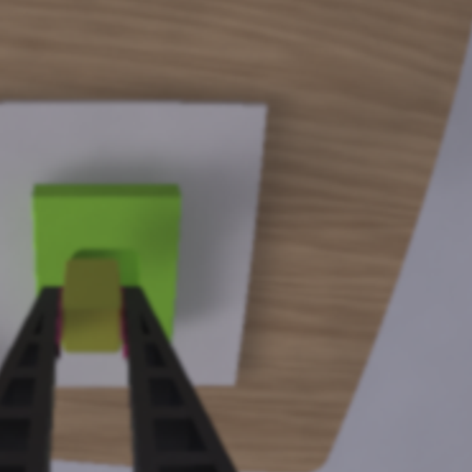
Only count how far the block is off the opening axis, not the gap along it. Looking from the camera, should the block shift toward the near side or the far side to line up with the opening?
Far side

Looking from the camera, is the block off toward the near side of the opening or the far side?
Near side

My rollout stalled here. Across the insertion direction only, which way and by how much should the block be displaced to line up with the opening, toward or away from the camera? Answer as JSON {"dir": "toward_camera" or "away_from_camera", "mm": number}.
{"dir": "away_from_camera", "mm": 5.0}

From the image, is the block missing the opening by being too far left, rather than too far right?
Yes
